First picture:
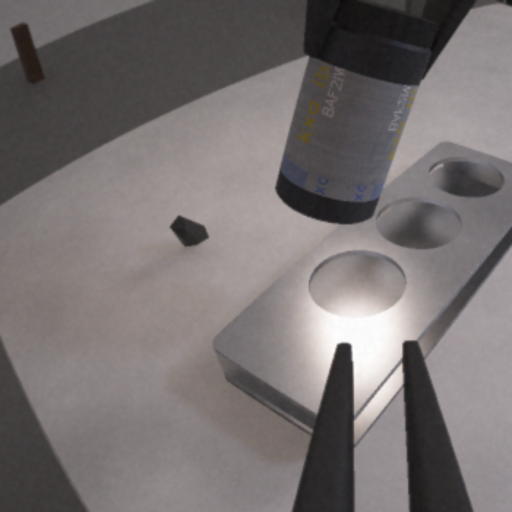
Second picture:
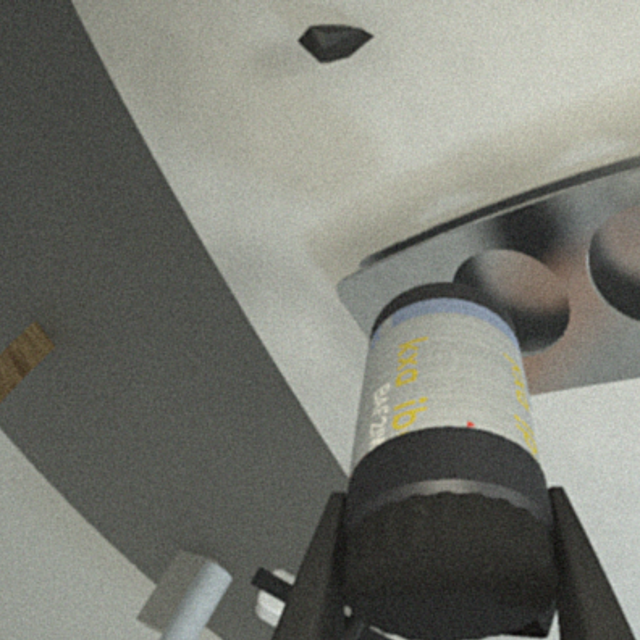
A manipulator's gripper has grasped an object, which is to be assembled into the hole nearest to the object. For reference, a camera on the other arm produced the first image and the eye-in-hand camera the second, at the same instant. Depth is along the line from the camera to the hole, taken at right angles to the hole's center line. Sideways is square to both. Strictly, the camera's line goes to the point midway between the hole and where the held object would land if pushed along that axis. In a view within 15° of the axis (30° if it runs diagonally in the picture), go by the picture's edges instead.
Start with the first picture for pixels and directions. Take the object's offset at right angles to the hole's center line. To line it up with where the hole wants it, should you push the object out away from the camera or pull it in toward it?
Pull in
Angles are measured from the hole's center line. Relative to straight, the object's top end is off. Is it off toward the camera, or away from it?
away
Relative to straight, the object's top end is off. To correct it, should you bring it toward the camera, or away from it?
toward
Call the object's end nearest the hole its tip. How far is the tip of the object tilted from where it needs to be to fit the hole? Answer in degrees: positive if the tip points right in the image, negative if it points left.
-20°
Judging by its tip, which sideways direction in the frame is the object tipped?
Left
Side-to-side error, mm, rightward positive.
-14.1 mm
